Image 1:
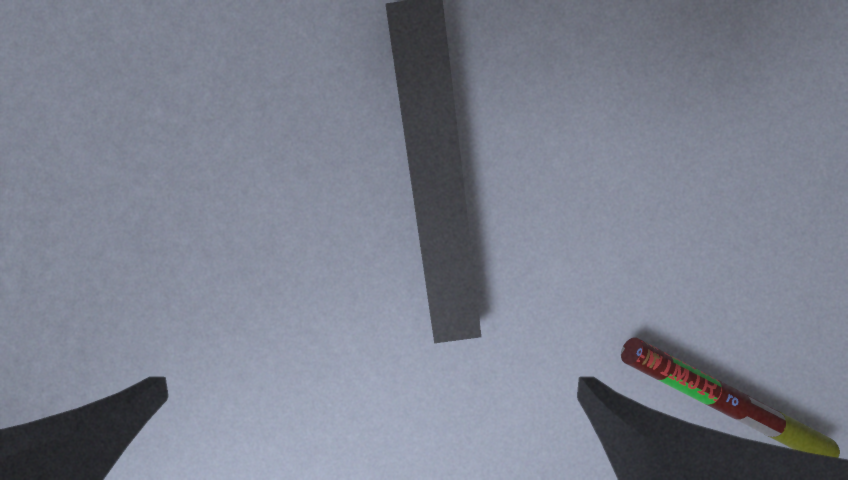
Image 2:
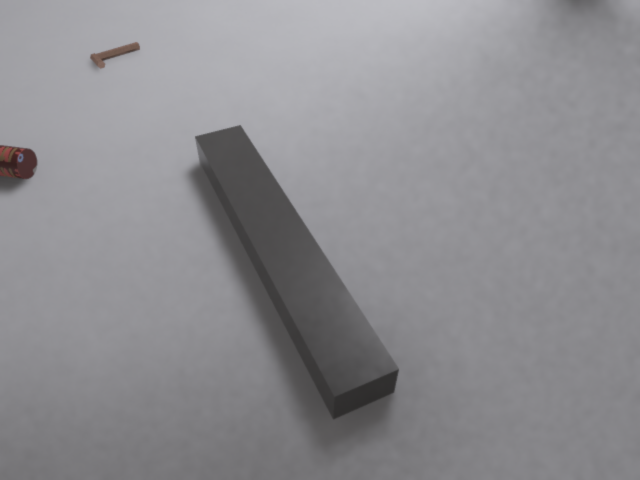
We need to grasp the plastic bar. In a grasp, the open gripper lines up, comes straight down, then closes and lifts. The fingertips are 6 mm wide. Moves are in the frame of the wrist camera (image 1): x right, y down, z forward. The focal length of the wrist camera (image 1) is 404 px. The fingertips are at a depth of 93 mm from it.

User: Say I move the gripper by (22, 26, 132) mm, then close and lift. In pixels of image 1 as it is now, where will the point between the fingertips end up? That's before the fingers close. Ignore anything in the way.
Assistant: (442, 346)

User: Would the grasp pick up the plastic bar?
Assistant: No
